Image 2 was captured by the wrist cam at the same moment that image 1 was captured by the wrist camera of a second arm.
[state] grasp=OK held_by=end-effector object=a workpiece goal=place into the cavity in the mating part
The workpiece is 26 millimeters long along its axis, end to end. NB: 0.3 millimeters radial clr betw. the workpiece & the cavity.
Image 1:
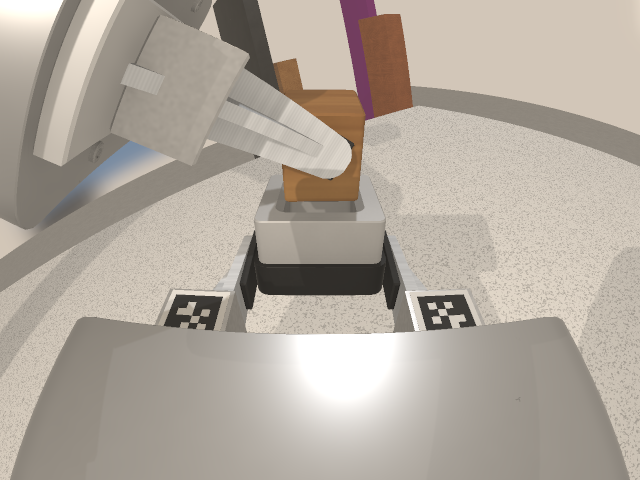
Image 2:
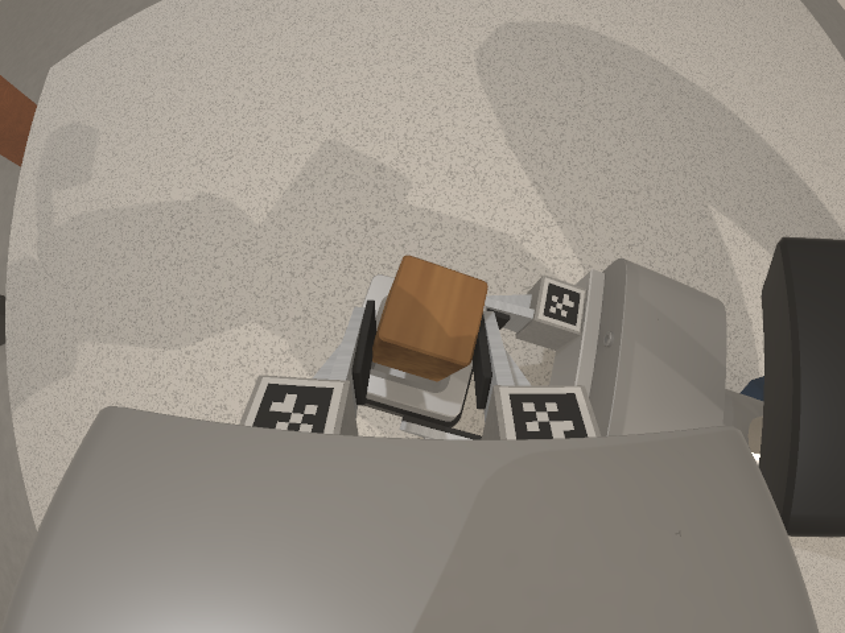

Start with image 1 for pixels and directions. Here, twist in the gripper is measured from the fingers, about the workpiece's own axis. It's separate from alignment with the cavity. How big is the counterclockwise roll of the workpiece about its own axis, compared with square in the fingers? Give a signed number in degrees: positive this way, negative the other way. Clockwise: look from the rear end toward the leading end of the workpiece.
-13.2
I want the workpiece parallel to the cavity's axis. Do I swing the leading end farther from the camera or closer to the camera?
closer
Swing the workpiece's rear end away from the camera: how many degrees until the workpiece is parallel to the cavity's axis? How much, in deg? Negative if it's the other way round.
12.1
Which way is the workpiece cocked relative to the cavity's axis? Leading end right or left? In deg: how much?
left, 0.1 deg
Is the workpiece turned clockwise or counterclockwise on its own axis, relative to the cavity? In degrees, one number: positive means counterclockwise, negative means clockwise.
1.2
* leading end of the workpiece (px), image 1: [320, 182]
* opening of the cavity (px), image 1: [319, 193]
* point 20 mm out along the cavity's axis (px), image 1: [319, 128]
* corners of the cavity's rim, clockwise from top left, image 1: [288, 181], [351, 181], [357, 209], [282, 209]
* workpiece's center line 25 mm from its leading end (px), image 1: [321, 102]
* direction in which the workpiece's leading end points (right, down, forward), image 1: [0.00, 0.71, 0.70]
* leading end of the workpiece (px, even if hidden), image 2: [413, 336]
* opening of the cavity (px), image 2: [413, 341]
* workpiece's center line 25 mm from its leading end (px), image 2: [436, 309]
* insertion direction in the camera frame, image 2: [-0.01, 0.34, 0.94]
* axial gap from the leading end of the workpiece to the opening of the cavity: 0.38 cm
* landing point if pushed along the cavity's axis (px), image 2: [414, 340]
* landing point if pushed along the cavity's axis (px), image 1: [320, 193]
